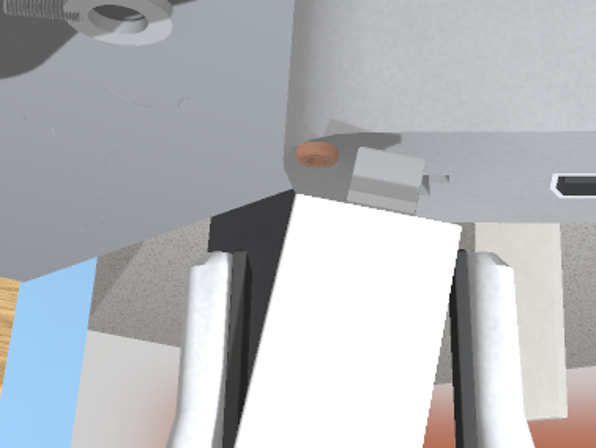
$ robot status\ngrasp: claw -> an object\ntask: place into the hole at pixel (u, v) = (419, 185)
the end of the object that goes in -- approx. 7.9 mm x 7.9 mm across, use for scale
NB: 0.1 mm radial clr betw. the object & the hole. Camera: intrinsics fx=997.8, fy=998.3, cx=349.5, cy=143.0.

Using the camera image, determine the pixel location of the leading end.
(391, 163)
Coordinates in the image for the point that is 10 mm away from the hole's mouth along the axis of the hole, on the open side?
(418, 256)
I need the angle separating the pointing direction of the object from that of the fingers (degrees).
13°
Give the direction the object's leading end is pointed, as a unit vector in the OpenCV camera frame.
[0.21, -0.91, 0.35]
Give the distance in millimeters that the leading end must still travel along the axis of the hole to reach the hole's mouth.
3.6 mm
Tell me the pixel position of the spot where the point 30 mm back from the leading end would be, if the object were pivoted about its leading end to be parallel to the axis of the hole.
(384, 421)
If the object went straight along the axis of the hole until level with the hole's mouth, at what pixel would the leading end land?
(392, 135)
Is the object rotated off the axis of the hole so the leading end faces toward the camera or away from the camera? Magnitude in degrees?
toward, 1°
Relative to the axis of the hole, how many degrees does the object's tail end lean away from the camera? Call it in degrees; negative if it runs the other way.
1
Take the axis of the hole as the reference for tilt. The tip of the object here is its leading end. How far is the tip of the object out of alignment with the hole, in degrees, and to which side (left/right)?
10 degrees, right
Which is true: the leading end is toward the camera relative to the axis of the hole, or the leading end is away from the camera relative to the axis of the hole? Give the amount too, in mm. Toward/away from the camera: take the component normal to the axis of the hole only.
toward, 17.4 mm
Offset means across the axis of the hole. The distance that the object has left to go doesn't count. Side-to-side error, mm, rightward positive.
-3.6 mm
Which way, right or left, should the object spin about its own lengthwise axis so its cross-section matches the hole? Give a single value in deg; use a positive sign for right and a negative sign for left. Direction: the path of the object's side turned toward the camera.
-5
